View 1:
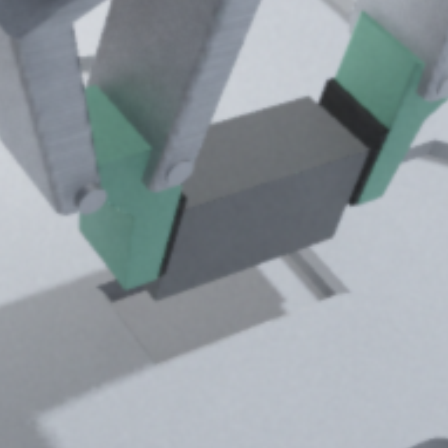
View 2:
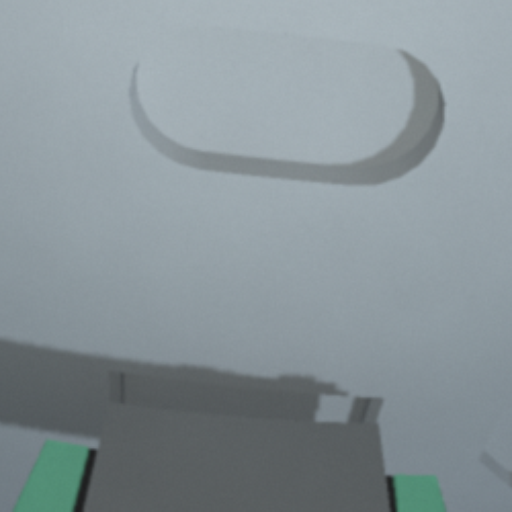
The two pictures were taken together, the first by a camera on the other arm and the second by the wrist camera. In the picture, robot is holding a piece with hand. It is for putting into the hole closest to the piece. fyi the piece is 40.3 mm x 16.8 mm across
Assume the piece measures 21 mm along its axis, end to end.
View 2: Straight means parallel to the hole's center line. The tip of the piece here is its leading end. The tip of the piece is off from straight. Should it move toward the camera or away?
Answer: toward
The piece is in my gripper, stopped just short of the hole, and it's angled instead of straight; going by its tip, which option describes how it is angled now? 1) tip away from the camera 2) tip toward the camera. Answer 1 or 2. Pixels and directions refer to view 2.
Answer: 1
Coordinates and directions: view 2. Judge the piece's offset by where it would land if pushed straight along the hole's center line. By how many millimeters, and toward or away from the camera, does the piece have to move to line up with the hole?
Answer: 5.0 mm away from the camera.
